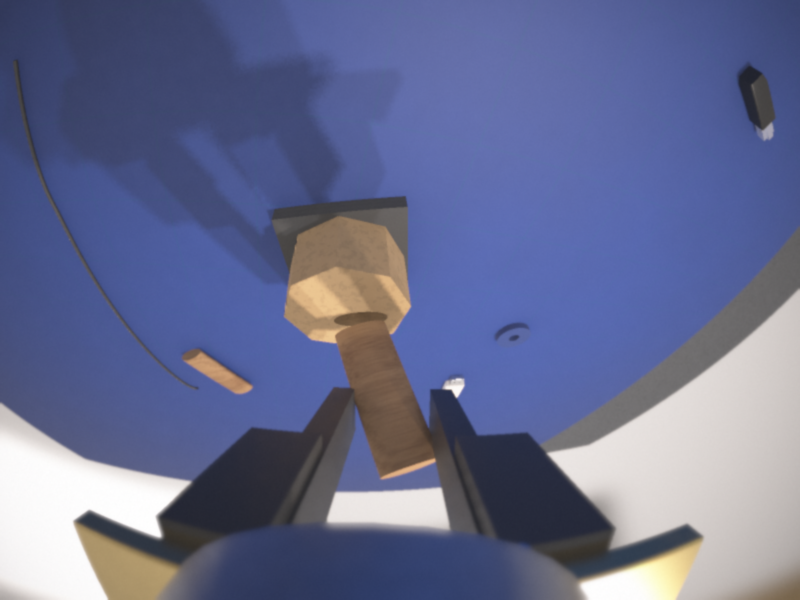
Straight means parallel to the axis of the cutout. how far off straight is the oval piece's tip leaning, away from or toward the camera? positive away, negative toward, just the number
+2.1°
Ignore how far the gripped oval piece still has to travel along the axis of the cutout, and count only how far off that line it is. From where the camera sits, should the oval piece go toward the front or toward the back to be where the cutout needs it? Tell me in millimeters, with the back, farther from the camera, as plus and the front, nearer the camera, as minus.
+1.4 mm
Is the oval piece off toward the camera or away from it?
toward
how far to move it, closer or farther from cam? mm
farther, 1.4 mm
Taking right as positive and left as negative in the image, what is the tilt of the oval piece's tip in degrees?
-14.1°
